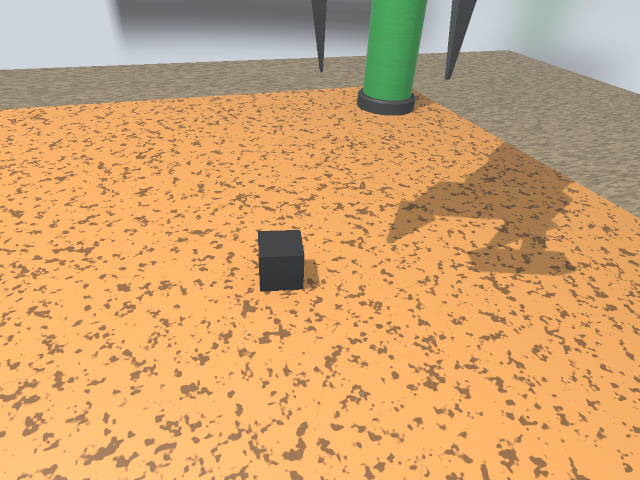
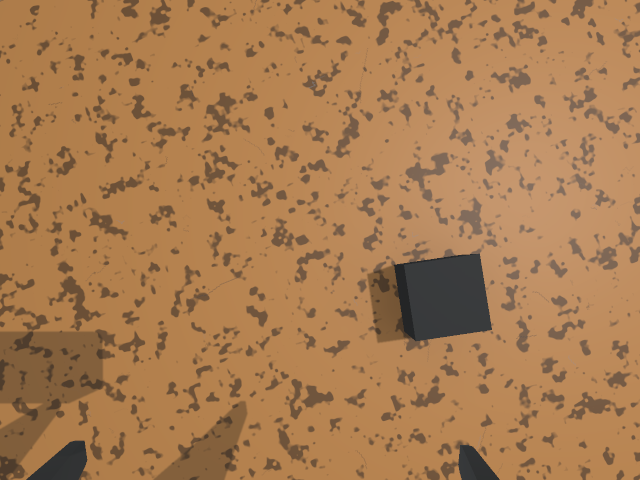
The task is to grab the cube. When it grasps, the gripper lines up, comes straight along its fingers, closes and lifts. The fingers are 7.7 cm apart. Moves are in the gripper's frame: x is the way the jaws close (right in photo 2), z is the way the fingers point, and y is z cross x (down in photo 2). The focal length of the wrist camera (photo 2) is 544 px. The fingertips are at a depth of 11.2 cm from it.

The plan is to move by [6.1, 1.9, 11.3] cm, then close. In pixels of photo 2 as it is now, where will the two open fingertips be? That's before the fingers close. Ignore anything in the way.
[352, 307] and [538, 309]

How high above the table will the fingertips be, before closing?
3.5 cm

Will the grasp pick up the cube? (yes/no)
no

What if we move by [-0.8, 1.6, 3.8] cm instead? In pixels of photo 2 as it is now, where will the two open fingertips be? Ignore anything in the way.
[119, 409] and [392, 412]
